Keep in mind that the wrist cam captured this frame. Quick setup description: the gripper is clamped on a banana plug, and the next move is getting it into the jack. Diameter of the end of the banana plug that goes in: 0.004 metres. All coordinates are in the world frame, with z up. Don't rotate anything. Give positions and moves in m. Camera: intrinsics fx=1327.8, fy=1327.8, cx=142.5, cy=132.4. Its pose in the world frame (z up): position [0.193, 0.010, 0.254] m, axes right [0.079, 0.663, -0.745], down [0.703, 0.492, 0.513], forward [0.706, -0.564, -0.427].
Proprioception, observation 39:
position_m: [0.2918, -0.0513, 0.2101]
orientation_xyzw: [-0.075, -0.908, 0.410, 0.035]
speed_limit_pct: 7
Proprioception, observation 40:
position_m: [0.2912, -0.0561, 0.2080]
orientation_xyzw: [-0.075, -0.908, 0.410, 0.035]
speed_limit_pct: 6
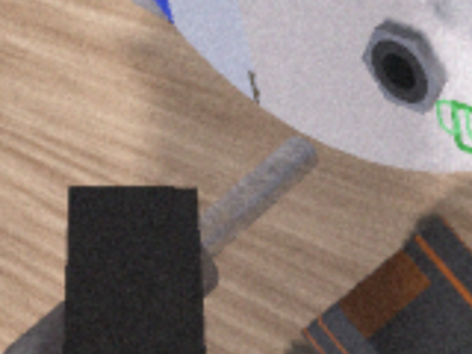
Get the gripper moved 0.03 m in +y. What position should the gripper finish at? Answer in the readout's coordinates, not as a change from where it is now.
[0.2912, -0.0261, 0.2080]

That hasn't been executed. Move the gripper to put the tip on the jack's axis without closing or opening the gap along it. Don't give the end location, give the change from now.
[-0.0002, -0.0007, 0.0000]
